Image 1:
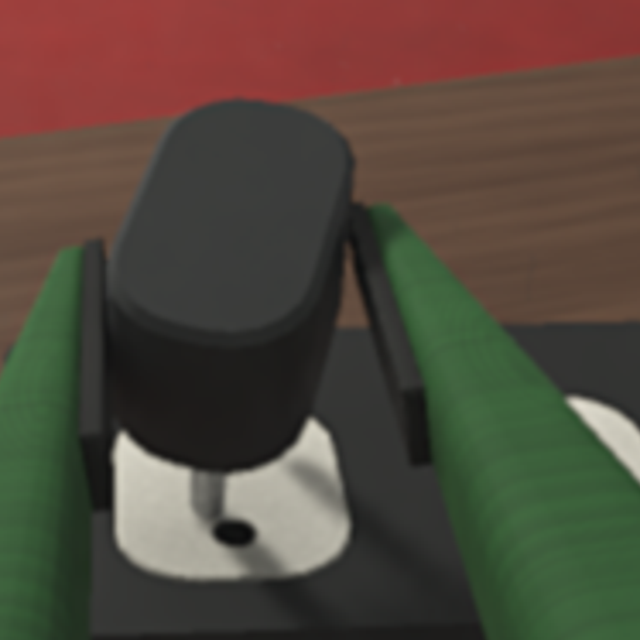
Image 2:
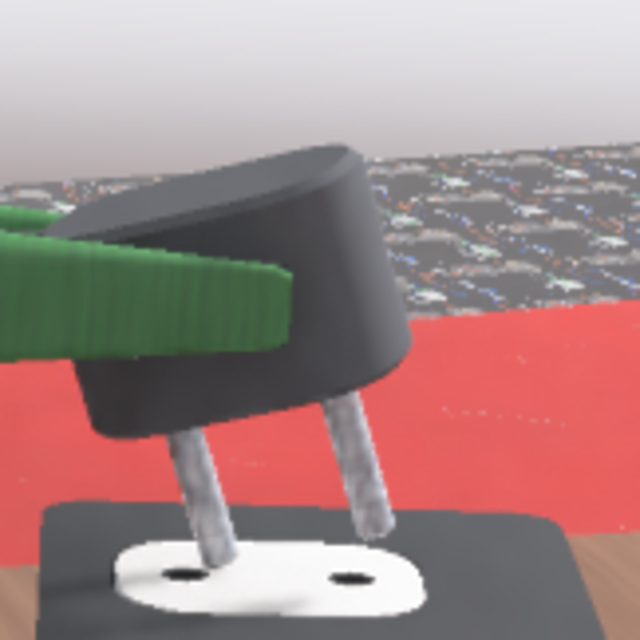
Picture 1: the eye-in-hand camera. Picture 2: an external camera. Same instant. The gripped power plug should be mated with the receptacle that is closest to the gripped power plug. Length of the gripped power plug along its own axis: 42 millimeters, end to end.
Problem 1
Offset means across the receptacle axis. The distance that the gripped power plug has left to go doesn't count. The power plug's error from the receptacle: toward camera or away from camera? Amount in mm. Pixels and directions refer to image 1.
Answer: Away from camera, 3.4 mm.
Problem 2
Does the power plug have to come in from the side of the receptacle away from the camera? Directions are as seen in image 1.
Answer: Yes
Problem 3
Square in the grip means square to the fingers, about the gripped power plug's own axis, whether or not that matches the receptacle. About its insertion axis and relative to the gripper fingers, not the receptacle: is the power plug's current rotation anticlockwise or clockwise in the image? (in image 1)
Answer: clockwise
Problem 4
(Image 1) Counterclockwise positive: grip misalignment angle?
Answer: -21°
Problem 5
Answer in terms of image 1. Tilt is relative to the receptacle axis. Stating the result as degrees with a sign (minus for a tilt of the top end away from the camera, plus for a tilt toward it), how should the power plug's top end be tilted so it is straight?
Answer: -18°
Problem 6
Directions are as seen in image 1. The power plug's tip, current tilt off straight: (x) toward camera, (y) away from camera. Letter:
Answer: y
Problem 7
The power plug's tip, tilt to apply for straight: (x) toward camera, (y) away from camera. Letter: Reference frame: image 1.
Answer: x
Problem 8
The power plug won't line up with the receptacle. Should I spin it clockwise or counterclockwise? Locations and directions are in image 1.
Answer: Spin it 19° counterclockwise.
